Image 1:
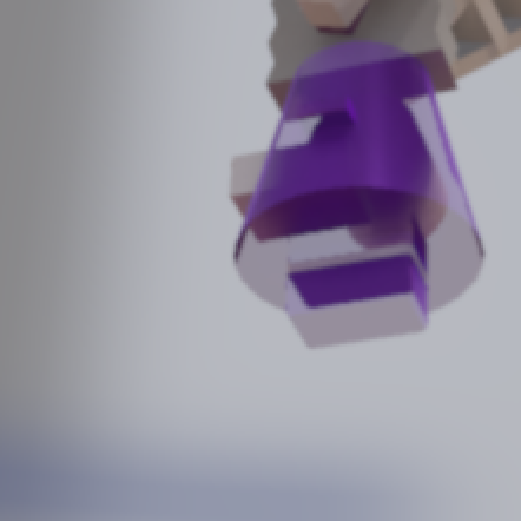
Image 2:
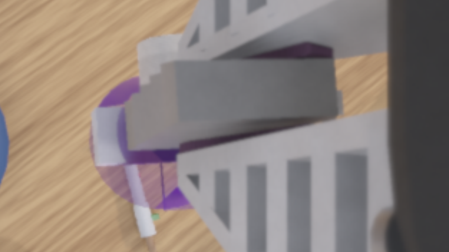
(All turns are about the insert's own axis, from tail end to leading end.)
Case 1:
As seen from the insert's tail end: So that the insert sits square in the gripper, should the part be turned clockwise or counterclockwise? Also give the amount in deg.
Clockwise, 4.6 deg
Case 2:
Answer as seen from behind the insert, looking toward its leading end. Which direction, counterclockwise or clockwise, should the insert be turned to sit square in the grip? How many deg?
Clockwise, 4.6 deg
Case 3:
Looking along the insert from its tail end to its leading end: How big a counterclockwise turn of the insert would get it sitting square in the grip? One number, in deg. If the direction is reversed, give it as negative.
-4.6
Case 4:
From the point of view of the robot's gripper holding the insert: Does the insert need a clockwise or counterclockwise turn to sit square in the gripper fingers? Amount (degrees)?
Clockwise, 4.6 deg
